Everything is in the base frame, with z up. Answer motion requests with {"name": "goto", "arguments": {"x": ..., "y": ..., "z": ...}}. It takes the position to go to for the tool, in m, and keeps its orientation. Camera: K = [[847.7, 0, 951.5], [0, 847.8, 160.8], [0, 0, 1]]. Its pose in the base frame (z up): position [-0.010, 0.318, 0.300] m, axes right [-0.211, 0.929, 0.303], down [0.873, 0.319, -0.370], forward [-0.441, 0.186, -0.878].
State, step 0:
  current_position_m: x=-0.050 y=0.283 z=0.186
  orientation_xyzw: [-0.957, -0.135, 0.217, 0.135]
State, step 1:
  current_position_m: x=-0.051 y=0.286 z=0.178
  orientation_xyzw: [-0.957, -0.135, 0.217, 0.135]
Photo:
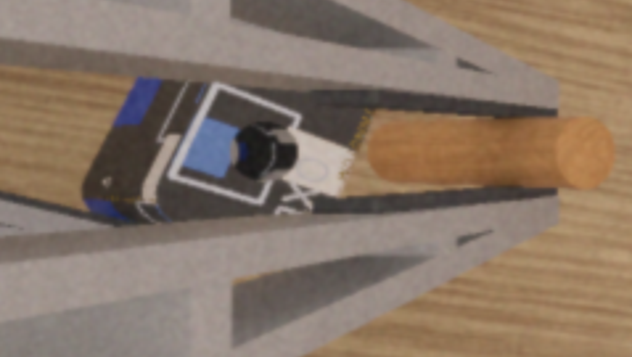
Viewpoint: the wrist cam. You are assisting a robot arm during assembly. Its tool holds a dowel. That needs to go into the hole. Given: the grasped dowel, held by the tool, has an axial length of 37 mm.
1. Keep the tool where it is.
{"name": "goto", "arguments": {"x": -0.051, "y": 0.286, "z": 0.178}}
